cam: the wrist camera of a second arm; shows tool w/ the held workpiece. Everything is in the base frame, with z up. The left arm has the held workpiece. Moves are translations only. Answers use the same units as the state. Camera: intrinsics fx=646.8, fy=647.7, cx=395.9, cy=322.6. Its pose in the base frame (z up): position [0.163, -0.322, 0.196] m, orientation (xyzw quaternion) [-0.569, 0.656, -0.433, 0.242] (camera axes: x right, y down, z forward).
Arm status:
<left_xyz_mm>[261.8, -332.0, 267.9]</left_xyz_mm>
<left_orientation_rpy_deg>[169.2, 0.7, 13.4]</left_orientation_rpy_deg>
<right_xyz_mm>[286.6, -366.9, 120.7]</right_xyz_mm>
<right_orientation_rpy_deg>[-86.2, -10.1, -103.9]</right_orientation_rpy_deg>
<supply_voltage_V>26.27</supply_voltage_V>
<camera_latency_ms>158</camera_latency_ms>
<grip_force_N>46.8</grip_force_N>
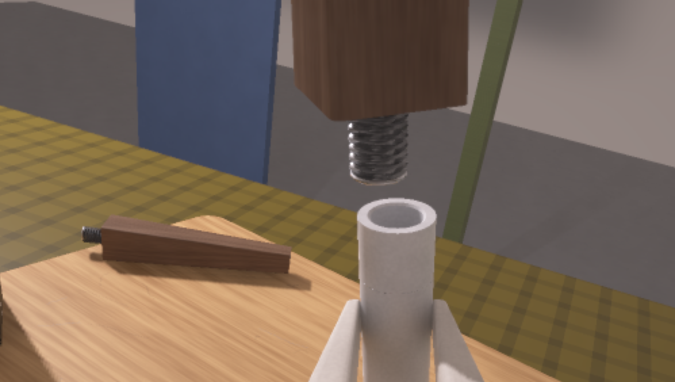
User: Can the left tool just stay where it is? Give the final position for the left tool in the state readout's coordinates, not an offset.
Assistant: [261.8, -332.0, 267.9]
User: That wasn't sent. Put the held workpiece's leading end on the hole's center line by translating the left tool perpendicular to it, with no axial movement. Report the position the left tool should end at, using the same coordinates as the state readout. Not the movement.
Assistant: [282.2, -339.9, 270.0]
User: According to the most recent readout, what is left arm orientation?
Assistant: [169.2, 0.7, 13.4]
